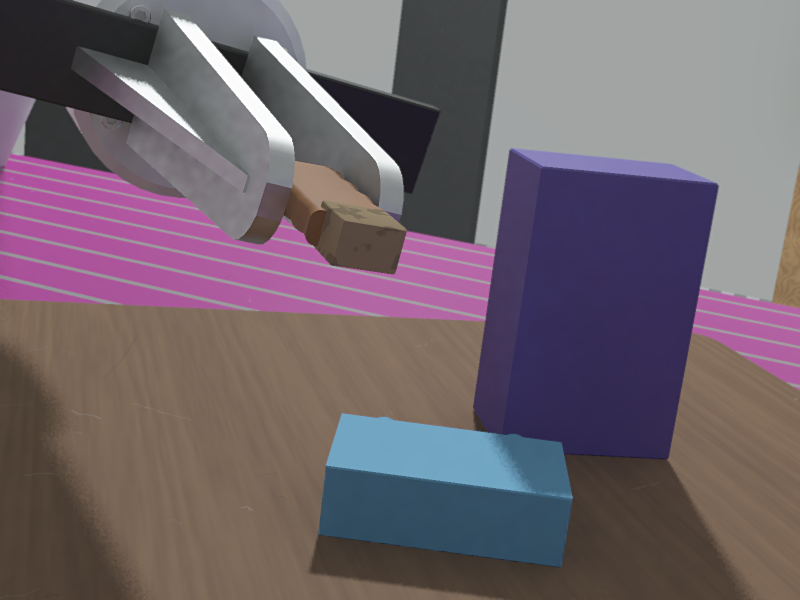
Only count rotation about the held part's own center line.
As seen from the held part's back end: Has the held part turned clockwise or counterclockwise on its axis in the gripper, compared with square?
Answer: Clockwise
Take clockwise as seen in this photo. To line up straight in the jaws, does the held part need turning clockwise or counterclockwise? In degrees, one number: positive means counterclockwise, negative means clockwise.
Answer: -4
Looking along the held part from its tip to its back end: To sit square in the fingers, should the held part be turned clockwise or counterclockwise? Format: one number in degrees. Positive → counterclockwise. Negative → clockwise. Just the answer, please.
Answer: -4
